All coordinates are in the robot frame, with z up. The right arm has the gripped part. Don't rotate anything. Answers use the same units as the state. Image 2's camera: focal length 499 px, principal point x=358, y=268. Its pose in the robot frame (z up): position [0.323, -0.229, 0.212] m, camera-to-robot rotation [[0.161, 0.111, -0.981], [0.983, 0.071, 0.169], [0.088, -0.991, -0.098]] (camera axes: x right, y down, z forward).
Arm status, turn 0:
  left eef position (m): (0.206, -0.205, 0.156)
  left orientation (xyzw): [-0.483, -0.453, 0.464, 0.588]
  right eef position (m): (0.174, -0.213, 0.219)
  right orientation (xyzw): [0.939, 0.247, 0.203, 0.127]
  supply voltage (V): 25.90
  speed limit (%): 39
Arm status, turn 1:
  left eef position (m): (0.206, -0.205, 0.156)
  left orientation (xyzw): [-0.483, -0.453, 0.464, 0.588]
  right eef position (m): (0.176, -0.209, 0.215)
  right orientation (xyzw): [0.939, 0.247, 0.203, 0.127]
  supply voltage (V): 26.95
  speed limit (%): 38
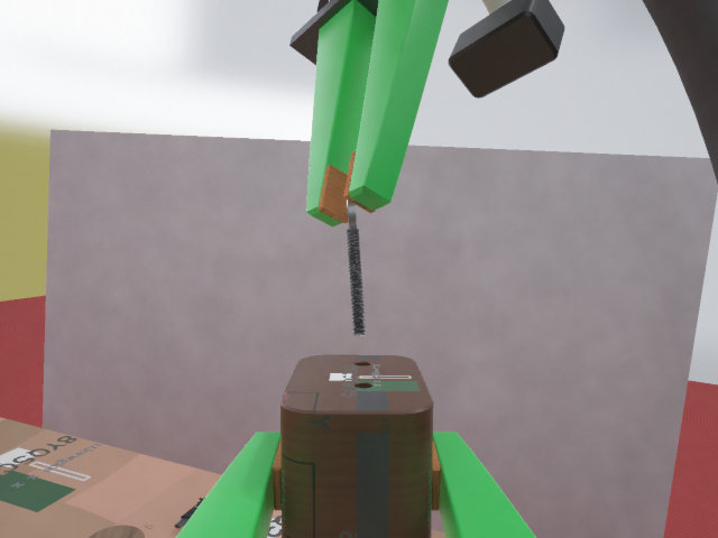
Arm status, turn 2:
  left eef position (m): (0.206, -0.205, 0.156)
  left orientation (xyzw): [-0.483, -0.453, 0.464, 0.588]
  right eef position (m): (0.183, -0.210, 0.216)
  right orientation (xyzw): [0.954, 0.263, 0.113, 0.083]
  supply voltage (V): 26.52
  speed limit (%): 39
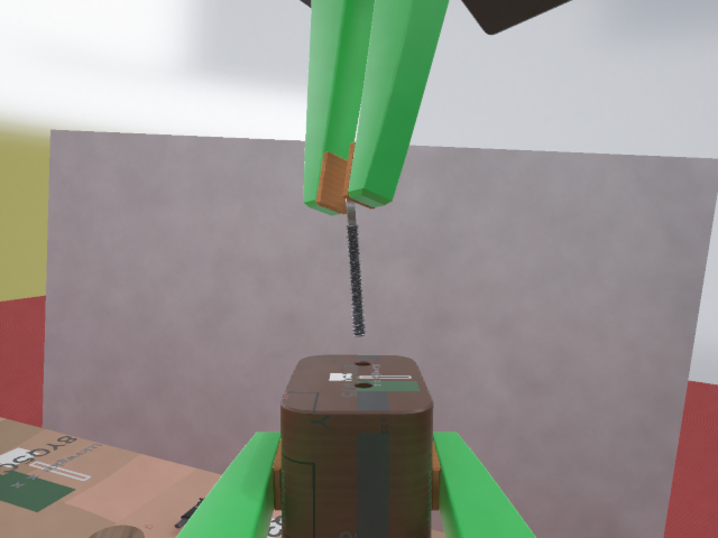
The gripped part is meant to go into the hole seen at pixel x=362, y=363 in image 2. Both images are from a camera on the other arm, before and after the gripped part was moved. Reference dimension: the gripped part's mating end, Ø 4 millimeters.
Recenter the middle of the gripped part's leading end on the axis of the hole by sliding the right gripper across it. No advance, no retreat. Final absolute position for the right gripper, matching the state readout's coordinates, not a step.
(0.192, -0.211, 0.216)
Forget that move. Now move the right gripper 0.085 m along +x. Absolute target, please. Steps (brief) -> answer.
Now at (0.183, -0.210, 0.216)
Move by (0.085, 0.000, 0.000)
x: 0.183 + 0.085 = 0.268
y: -0.210 + 0.000 = -0.210
z: 0.216 + 0.000 = 0.216
Answer: (0.268, -0.210, 0.216)
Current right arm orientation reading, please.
[0.954, 0.263, 0.113, 0.083]
